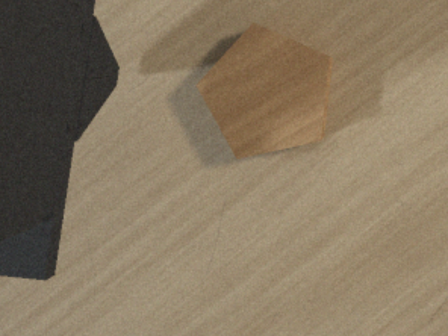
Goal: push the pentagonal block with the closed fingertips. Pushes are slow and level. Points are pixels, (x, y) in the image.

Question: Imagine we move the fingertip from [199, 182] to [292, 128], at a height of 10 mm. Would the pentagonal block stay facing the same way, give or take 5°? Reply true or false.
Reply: false
